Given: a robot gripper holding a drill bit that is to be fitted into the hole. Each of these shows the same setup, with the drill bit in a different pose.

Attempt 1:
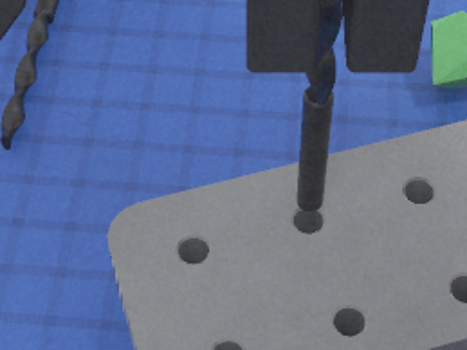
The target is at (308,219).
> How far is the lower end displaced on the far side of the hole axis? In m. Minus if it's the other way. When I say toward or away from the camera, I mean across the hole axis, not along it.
0.0013
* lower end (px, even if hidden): (309,202)

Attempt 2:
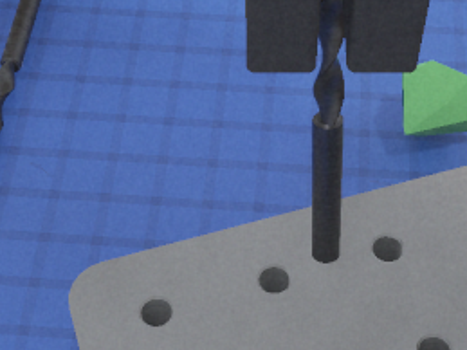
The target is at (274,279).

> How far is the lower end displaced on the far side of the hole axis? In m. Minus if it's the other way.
0.0010
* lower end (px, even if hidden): (325,255)

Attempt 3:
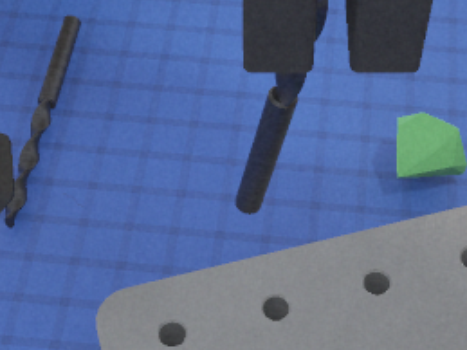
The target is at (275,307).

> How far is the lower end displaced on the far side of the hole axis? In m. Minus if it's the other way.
0.0025
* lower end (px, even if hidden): (247,204)

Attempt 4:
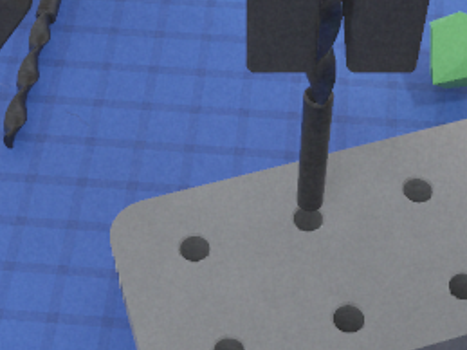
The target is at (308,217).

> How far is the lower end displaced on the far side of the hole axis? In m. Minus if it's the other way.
0.0000
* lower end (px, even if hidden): (309,202)

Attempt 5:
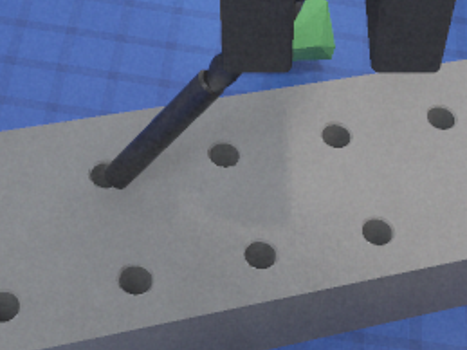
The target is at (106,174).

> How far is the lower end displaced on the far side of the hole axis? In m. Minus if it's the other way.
-0.0026
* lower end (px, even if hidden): (115,178)

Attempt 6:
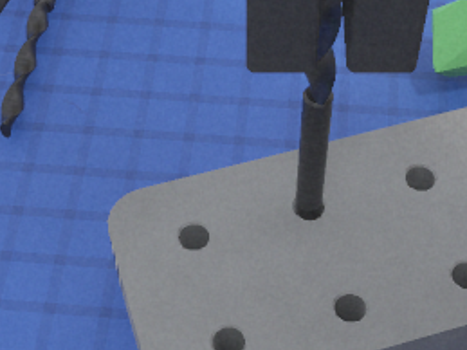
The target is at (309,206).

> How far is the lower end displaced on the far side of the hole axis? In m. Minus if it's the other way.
-0.0002
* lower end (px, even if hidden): (308,201)

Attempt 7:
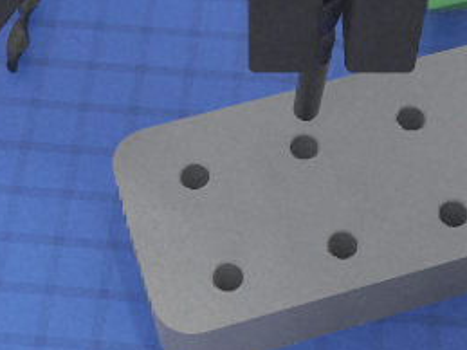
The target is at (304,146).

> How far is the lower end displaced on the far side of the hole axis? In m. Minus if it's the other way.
0.0035
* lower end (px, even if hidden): (305,109)

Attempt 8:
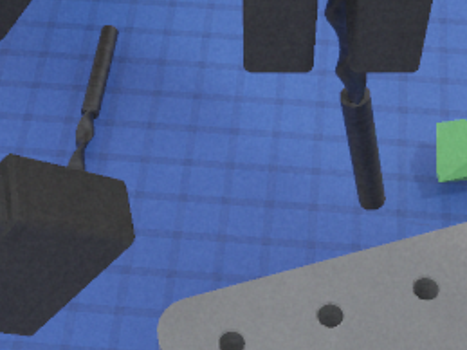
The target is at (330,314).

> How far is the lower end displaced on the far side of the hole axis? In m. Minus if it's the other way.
0.0031
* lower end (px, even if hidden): (372,200)
